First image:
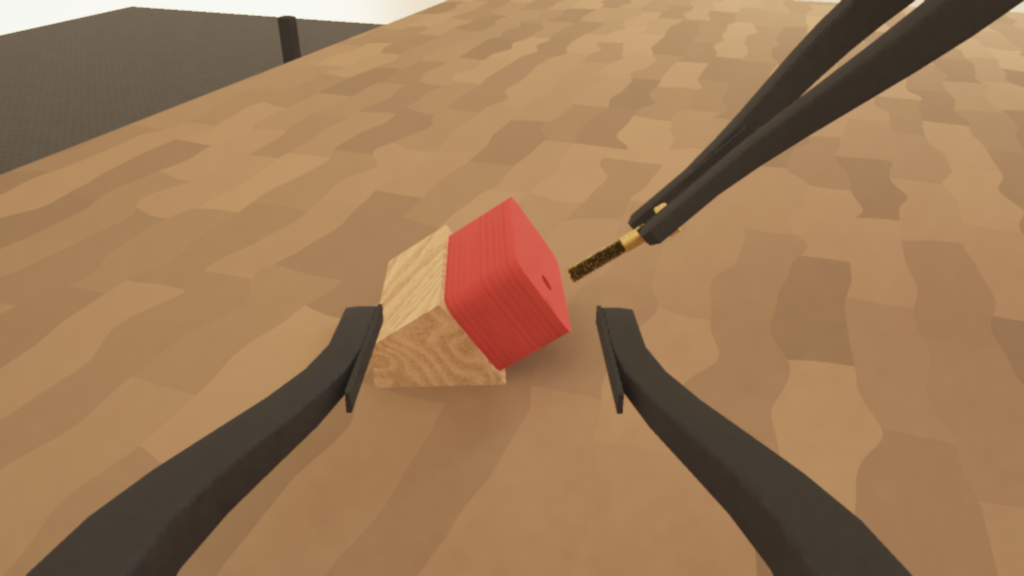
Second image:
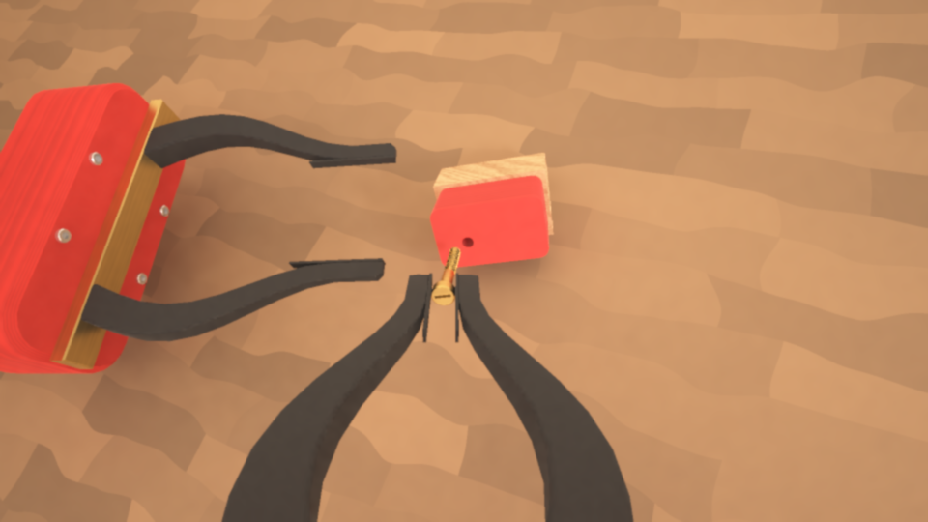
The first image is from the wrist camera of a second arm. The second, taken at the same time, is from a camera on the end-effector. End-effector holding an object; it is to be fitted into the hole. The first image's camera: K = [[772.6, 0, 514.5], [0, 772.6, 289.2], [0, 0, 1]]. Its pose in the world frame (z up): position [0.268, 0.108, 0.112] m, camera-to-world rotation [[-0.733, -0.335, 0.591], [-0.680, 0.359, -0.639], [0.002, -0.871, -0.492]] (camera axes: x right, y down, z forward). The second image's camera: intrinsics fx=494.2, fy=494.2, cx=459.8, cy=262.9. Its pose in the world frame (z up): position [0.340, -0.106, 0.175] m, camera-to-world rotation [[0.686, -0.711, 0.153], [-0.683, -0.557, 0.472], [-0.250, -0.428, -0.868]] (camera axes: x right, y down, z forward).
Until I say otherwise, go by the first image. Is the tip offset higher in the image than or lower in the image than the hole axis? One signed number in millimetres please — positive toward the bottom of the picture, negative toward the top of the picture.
1

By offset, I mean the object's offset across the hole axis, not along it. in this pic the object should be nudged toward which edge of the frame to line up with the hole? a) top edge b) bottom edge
a

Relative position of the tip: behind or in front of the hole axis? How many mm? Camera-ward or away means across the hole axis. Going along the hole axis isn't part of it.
in front, 3 mm

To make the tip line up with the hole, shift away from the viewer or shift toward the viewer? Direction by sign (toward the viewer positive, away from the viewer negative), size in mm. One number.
-3

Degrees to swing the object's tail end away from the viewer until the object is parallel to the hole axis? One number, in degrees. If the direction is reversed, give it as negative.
-1
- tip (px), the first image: (570,276)
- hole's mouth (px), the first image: (546,282)
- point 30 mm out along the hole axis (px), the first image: (654,219)
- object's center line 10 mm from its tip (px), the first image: (606,254)
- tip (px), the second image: (455,251)
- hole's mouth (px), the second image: (467,242)
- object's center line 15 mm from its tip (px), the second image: (448,274)
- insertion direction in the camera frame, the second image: [0.14, -0.51, 0.85]
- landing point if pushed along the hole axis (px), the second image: (457,243)
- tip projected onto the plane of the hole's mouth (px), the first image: (547,289)
